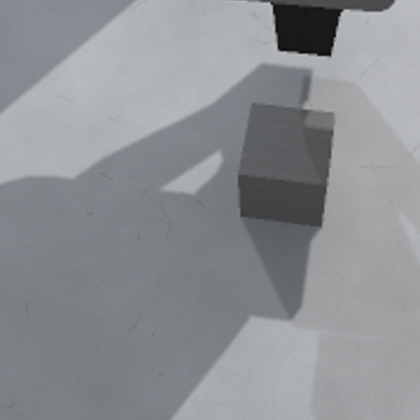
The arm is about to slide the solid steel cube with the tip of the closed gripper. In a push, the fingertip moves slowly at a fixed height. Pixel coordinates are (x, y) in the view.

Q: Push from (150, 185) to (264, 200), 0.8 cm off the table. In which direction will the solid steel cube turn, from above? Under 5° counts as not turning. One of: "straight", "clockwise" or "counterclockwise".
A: counterclockwise

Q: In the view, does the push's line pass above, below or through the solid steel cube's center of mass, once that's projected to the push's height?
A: Below it

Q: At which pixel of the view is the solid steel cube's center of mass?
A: (287, 165)
